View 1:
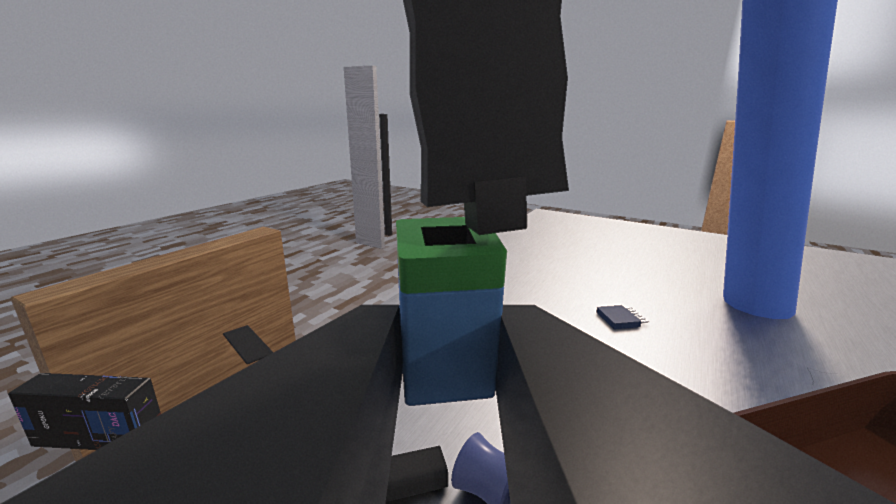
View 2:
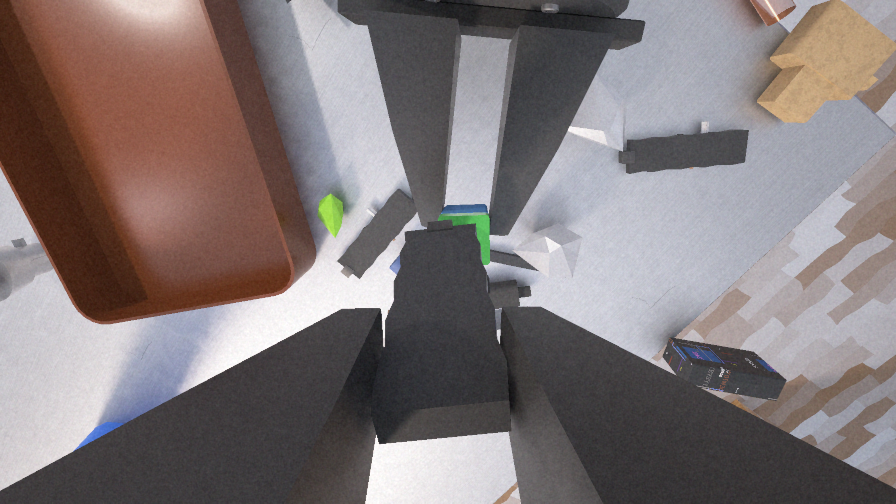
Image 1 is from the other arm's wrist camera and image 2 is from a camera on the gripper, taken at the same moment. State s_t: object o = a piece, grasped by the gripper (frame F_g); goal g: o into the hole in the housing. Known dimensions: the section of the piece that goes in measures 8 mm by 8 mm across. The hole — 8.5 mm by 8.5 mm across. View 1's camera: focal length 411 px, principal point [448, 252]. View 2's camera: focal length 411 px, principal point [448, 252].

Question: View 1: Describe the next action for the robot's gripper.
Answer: Tilt the piece's back end 6 deg right and 10 deg to the near side, pivoting on its tip. Roll it 4 deg clockwise, as seen from its back end. Move the piece 7.9 mm left and 2.3 mm to the far side. Then guide it straight in.
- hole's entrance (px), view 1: [447, 234]
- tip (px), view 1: [495, 227]
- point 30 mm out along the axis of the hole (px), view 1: [450, 37]
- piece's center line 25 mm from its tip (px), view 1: [485, 61]
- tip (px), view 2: [441, 231]
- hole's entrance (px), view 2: [464, 240]
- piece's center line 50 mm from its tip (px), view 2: [441, 316]
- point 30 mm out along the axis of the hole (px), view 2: [460, 264]
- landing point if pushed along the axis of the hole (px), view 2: [442, 230]
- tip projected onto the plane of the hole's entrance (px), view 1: [494, 242]
